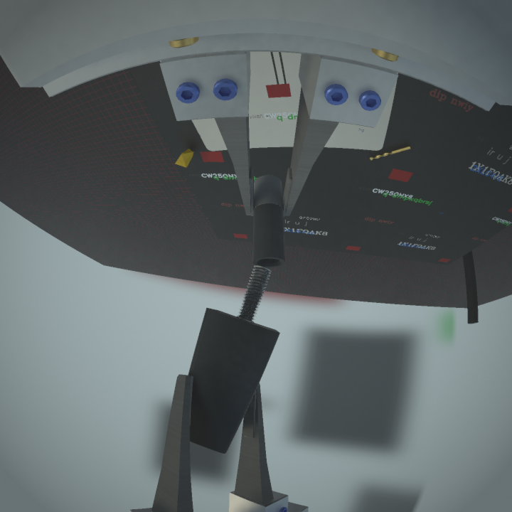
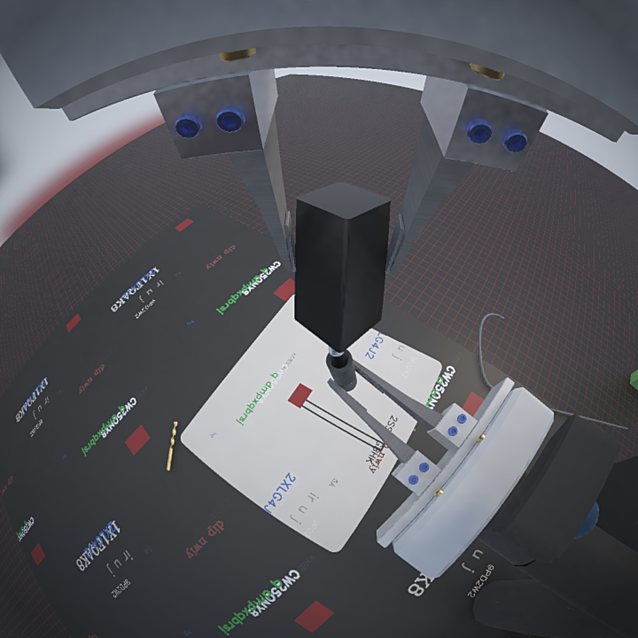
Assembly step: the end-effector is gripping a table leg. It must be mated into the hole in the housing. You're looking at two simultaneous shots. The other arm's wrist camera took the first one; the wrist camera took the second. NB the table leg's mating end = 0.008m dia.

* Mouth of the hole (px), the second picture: [339, 359]
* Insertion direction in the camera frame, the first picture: [0.01, -0.94, 0.33]
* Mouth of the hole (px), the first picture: [269, 262]
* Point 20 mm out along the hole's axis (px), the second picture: [333, 344]
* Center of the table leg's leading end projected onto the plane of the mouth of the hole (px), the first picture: [262, 265]
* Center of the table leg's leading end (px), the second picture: [336, 350]

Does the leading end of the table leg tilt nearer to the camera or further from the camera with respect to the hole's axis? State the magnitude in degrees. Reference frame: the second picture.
Nearer, 13°

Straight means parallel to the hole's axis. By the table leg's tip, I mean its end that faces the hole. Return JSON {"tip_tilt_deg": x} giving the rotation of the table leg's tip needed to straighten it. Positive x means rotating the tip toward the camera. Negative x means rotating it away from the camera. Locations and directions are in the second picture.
{"tip_tilt_deg": -13}

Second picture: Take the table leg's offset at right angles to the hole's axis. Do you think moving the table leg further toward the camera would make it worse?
No

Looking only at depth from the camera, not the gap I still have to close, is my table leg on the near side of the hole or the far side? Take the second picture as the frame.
It's on the far side.
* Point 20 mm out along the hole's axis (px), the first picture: [269, 311]
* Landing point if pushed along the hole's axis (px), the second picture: [336, 351]
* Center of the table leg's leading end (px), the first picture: [262, 268]
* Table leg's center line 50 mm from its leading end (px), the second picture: [340, 267]
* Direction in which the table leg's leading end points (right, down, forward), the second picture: [0.01, 0.69, 0.72]

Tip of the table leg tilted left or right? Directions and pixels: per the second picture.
Left

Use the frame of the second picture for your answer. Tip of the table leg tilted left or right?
Left
